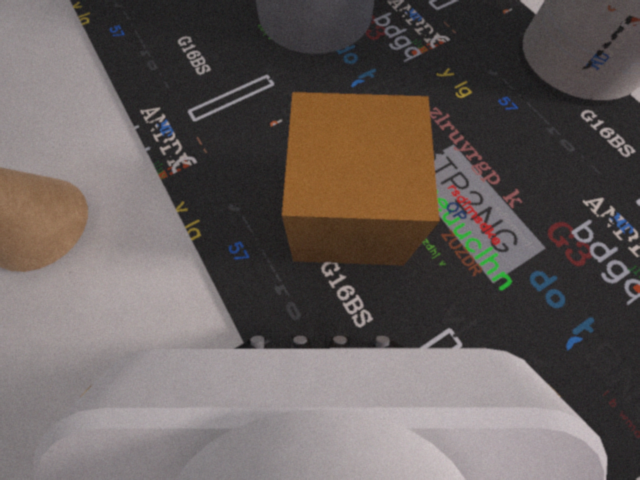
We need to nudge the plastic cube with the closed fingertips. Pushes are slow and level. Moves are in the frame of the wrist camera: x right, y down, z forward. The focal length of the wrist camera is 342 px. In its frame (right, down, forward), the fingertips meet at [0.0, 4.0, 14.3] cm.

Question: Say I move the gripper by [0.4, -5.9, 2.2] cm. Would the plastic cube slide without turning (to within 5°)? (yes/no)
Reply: no

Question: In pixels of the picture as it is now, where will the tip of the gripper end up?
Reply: [328, 202]

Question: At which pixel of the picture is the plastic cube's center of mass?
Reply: [353, 187]

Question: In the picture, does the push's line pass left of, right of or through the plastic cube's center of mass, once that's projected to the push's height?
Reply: Left of it

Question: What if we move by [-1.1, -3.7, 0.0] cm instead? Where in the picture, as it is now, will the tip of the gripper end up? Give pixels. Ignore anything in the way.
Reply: [293, 247]

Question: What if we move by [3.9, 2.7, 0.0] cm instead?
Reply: [413, 401]

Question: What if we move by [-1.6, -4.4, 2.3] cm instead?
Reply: [286, 232]
